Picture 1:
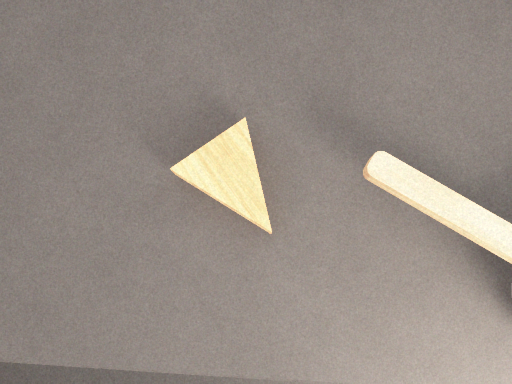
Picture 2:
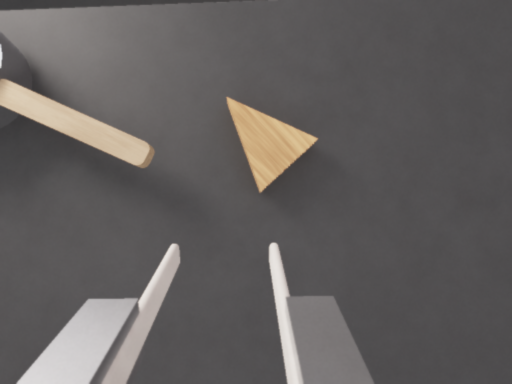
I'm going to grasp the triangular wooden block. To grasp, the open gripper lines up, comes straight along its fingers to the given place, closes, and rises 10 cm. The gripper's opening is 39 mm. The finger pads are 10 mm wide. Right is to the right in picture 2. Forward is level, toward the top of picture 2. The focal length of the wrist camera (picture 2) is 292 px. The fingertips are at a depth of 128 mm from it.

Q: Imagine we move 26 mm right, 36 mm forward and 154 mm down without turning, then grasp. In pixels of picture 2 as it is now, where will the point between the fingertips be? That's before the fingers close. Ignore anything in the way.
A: (264, 196)

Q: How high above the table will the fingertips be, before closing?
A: 11 mm

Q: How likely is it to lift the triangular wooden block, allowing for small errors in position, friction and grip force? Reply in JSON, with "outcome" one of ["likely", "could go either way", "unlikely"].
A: {"outcome": "unlikely"}

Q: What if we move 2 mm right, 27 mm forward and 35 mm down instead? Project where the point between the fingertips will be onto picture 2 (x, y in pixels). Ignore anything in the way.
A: (234, 196)

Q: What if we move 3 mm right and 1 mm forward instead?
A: (232, 251)

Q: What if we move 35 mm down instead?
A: (229, 245)

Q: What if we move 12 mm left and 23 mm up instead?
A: (186, 261)
